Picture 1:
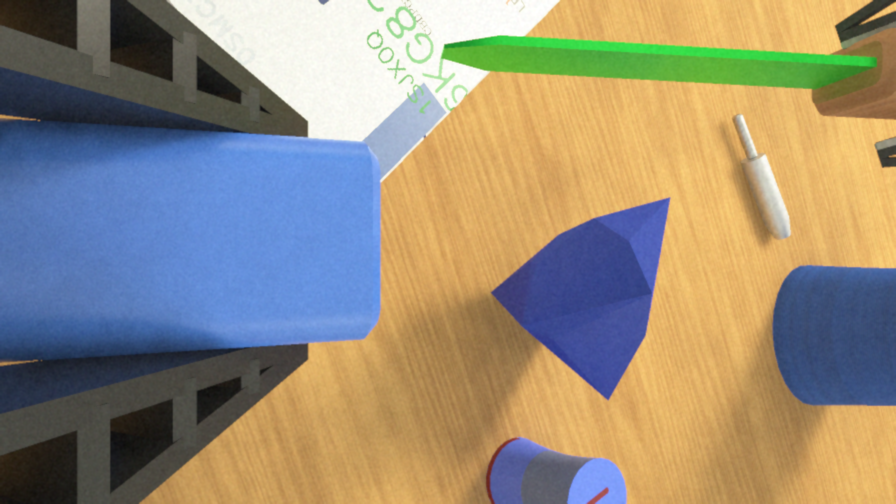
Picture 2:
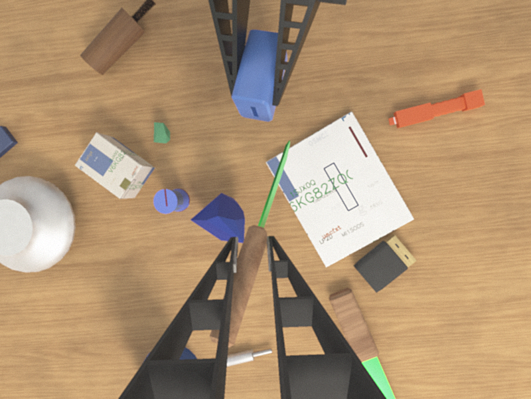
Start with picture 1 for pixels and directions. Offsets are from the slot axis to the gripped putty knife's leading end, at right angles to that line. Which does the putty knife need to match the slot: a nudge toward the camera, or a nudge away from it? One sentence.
It needs a nudge toward the camera.
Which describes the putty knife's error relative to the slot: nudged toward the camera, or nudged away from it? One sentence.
It's nudged away from the camera.
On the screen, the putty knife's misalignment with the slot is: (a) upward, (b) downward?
(a) upward
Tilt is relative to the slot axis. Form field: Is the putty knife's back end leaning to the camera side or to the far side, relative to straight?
The back end leans 20° to the camera side.
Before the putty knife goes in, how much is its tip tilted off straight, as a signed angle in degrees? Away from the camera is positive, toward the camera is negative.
+20°
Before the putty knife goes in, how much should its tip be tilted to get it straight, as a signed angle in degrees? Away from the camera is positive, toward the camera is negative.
-20°
